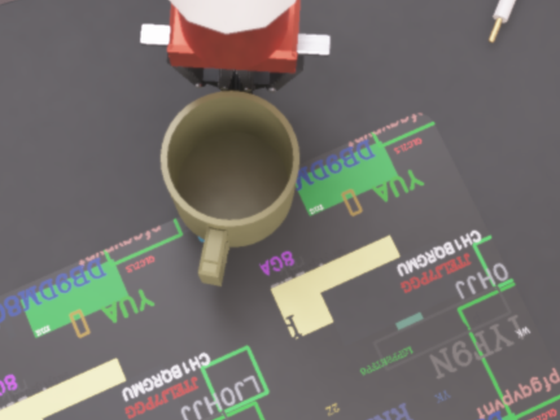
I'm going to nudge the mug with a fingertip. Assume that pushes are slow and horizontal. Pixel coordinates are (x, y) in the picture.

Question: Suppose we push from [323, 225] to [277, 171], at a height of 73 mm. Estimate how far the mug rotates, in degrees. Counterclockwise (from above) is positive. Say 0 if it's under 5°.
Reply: 21
